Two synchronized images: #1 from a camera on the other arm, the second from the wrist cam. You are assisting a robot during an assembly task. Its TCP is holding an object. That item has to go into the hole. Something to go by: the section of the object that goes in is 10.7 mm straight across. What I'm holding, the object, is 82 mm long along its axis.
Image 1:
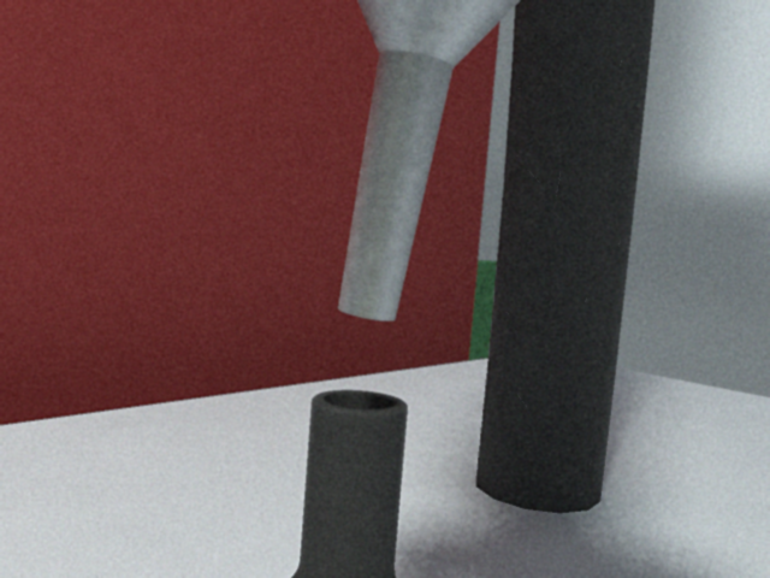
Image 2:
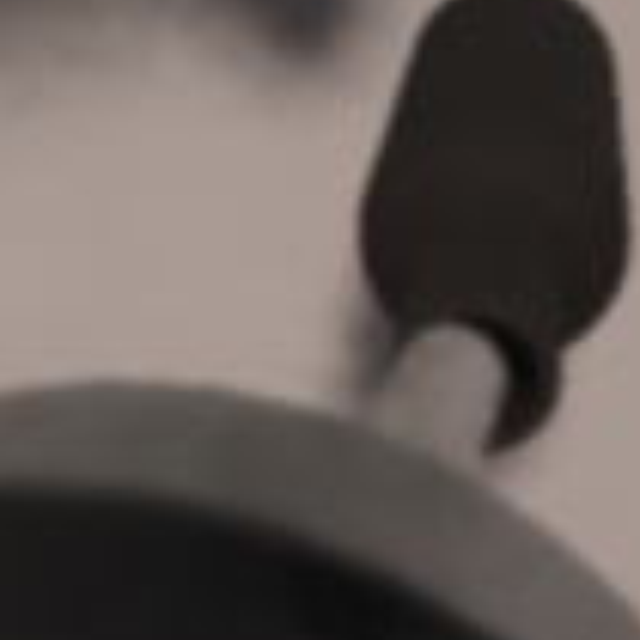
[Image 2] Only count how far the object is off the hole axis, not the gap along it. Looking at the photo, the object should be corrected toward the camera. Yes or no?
No
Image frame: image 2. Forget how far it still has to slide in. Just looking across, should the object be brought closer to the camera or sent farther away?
farther away
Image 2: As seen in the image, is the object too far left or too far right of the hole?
Too far left
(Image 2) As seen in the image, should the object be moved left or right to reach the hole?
Right
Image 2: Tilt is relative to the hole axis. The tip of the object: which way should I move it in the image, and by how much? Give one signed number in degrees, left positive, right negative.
7°
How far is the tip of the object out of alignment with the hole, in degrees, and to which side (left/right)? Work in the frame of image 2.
7 degrees, right
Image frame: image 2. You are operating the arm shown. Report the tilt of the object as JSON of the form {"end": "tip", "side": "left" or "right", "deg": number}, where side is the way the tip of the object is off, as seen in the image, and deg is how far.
{"end": "tip", "side": "right", "deg": 7}
